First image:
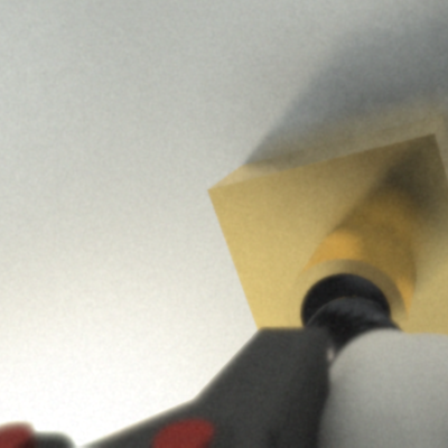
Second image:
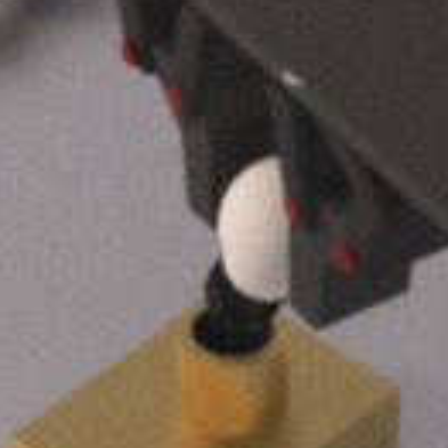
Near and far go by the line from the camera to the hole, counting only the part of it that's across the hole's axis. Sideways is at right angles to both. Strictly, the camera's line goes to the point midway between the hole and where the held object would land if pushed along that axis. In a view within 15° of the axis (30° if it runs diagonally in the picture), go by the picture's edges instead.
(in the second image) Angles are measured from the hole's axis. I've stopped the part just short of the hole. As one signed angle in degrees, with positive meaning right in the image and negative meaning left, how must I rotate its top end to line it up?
-17°
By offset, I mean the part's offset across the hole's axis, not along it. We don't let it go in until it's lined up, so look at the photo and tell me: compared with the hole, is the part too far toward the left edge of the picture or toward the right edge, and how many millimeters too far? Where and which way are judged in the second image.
Toward the right edge, 1.3 mm
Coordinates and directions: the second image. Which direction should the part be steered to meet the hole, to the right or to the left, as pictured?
It should be steered to the left.
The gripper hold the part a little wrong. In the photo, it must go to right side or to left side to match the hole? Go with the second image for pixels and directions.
Left side
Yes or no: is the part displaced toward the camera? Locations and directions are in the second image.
Yes
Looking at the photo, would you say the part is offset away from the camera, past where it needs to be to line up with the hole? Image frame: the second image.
No
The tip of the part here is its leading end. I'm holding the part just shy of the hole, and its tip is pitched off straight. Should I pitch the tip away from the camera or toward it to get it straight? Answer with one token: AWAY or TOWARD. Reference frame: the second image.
TOWARD
